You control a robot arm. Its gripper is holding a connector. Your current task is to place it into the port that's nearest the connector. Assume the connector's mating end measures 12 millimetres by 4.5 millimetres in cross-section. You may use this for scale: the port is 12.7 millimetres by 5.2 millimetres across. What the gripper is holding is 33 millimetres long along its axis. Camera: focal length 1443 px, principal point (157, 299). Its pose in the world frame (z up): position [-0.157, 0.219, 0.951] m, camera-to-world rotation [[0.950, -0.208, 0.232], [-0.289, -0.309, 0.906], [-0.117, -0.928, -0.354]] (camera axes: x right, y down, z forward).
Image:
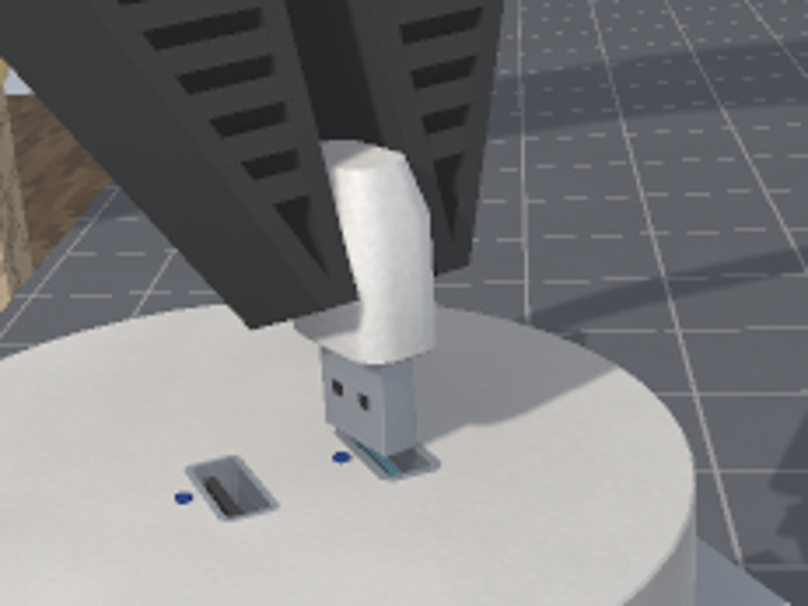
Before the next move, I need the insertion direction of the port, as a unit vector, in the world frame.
[0.00, 0.00, -1.00]

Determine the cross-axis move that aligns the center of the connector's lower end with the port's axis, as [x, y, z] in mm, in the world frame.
[0.3, -3.4, 0.0]

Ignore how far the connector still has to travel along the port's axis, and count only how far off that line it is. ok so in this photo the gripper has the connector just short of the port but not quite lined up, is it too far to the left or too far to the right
too far to the left

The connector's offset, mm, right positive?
-2 mm

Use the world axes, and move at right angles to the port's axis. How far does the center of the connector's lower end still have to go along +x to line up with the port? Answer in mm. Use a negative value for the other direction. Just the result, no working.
0

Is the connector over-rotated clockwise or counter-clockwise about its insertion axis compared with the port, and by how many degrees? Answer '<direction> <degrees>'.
counter-clockwise 10

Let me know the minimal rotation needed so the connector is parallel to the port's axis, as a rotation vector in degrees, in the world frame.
[1, 0, 0]

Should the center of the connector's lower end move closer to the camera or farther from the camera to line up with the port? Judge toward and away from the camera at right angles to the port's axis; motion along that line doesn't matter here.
Closer

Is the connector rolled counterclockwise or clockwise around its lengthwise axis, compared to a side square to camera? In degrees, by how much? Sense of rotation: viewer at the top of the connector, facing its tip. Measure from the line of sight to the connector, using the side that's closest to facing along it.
33° counterclockwise
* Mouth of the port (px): (386, 447)
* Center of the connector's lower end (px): (370, 434)
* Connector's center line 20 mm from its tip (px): (358, 270)
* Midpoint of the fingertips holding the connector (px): (357, 299)
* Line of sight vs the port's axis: 63°
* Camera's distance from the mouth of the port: 16.5 cm
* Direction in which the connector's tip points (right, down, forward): [0.12, 0.93, 0.34]
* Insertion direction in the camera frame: [0.12, 0.93, 0.35]
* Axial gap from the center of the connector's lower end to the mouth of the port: 0 mm
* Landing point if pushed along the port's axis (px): (370, 436)
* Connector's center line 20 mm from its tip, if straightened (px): (358, 270)
